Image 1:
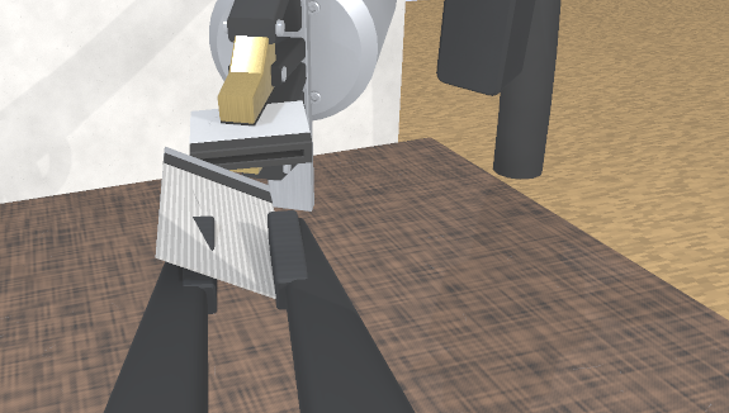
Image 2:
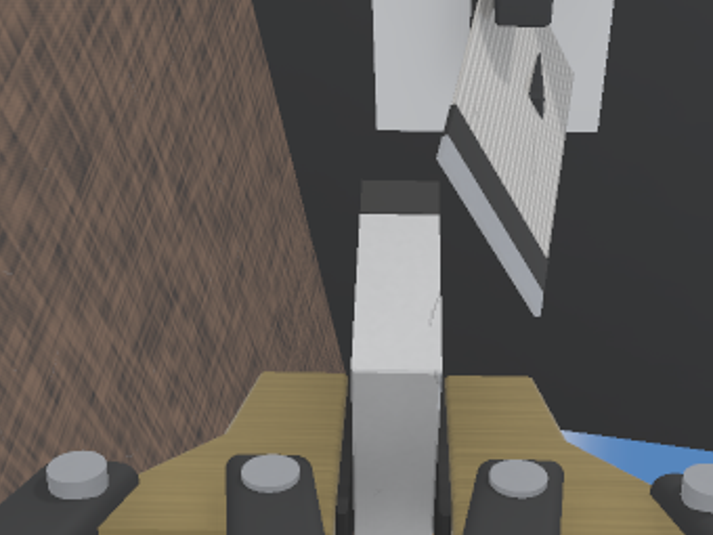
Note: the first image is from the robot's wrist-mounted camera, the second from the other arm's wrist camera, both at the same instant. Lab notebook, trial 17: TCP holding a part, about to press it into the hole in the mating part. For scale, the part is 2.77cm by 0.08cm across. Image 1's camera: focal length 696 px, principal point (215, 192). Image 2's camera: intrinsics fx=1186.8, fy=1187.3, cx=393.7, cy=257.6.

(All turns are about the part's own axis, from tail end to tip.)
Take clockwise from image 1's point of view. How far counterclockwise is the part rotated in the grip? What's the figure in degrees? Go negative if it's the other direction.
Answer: -27

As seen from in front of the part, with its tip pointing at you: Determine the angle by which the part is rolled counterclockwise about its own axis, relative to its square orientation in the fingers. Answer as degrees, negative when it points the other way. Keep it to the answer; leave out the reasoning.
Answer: 27

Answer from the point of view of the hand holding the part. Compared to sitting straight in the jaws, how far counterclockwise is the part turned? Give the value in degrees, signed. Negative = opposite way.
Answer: -27
